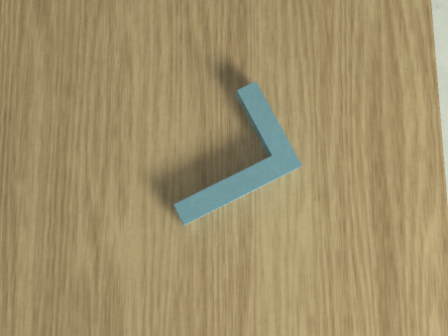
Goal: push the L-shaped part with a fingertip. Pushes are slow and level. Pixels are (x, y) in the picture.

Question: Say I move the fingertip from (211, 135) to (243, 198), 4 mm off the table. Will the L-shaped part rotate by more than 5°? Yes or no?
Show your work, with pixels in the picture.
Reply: In the picture, it goes mostly down.
The center of mass is at (246, 161).
The push's line passes left of the center of mass.
Pushing down, left of the center of mass, turns it counterclockwise.
Answer: Yes
